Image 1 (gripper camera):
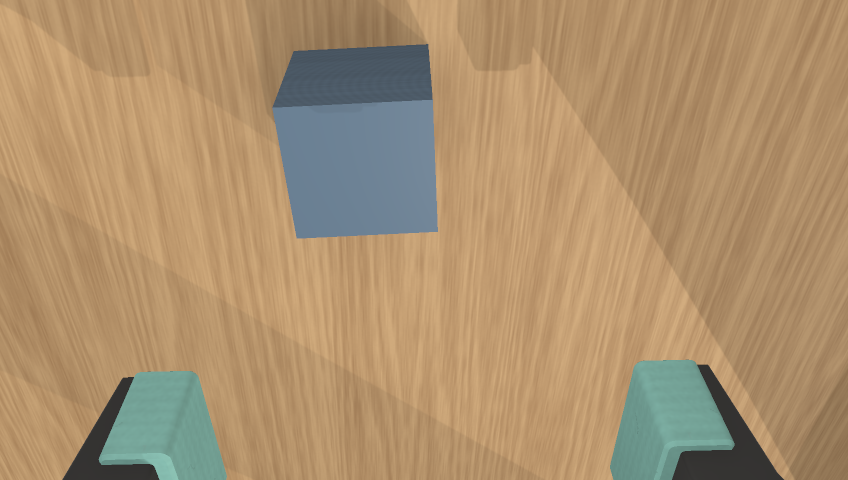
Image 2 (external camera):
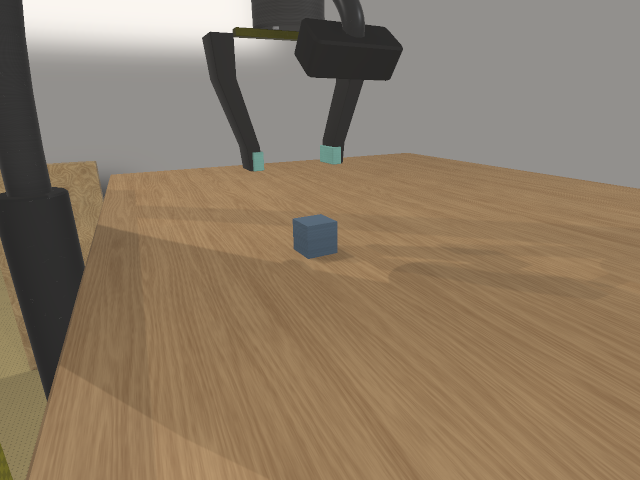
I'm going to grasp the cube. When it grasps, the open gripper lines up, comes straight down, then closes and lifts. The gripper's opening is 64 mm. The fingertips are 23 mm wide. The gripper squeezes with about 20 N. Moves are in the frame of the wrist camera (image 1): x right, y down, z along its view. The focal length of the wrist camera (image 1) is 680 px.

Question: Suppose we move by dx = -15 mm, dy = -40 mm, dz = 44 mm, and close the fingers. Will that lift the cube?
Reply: Yes.
